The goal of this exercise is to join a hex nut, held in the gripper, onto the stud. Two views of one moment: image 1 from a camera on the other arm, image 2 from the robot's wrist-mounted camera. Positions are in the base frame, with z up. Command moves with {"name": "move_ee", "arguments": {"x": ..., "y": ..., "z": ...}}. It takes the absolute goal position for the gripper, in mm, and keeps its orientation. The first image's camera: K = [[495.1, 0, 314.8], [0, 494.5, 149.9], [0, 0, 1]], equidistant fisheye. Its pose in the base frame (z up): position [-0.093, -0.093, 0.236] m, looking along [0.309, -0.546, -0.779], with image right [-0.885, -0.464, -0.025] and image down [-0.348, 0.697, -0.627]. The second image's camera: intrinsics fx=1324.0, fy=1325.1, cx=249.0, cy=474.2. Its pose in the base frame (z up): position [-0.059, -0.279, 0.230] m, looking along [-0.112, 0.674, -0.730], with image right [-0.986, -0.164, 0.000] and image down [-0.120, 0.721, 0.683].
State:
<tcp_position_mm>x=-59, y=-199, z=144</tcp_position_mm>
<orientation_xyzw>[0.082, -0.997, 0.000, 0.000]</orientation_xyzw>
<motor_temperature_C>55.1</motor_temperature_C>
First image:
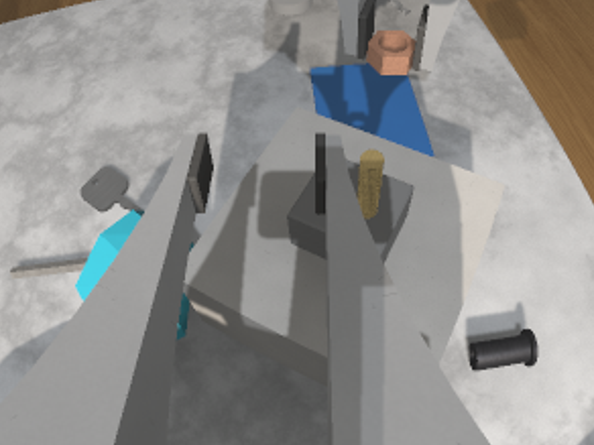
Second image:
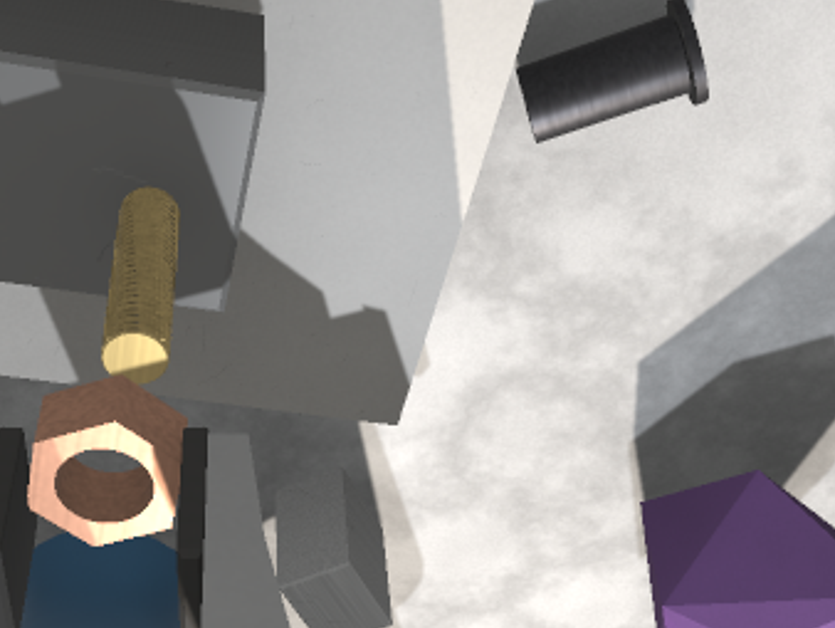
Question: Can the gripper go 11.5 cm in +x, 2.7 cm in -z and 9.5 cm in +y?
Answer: {"name": "move_ee", "arguments": {"x": 56, "y": -104, "z": 117}}
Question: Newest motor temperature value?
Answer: 55.1 C
